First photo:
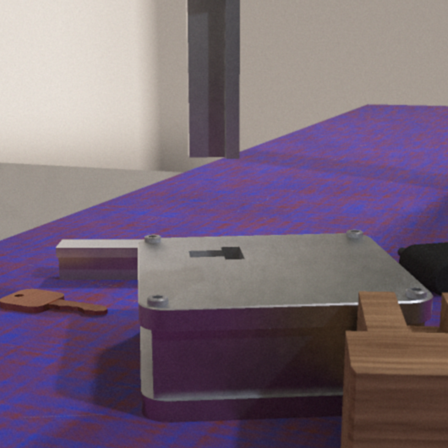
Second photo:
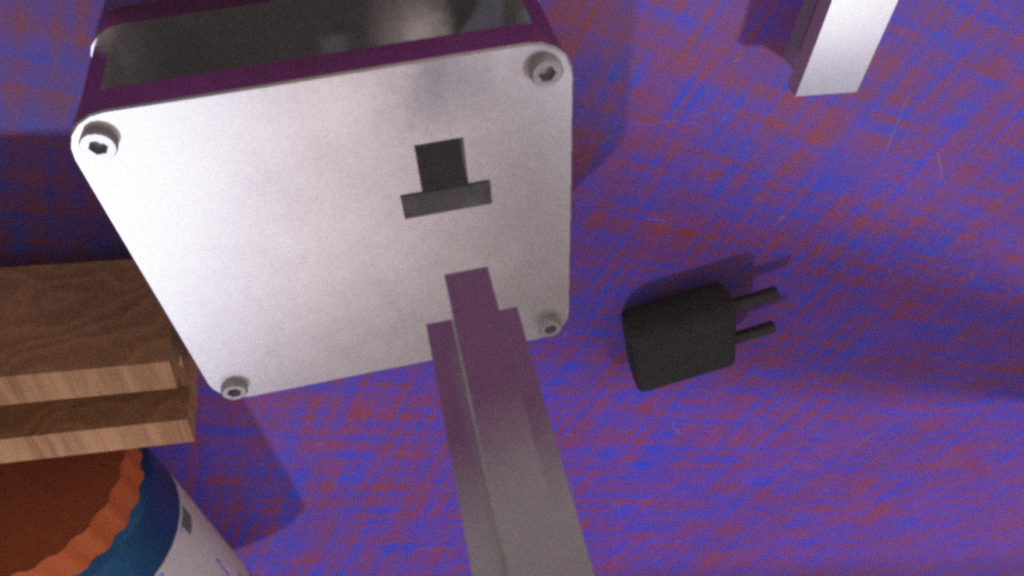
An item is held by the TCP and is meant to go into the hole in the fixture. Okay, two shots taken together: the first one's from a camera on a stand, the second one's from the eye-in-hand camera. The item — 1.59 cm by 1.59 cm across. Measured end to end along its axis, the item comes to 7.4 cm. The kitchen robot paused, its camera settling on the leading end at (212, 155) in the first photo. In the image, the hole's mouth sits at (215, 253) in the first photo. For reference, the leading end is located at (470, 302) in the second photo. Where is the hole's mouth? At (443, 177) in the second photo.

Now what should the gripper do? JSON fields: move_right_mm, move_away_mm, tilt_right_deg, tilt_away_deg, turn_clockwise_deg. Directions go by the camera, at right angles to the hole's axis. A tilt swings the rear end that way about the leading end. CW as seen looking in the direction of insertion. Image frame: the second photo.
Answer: {"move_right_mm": 0.6, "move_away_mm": 0.9, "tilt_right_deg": 0, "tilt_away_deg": 0, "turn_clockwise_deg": 0}

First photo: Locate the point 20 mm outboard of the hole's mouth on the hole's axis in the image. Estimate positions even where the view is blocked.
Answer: (215, 195)

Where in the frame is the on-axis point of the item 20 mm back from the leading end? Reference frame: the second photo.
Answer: (493, 400)

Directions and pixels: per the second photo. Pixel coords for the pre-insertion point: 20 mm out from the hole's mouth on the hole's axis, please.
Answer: (461, 249)

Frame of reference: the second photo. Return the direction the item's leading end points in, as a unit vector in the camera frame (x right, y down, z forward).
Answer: [-0.21, -0.73, 0.65]

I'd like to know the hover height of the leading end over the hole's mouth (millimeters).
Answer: 33

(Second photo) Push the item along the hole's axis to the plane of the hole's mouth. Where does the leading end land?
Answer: (439, 175)

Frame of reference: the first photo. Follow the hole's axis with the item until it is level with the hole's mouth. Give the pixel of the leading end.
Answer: (213, 253)
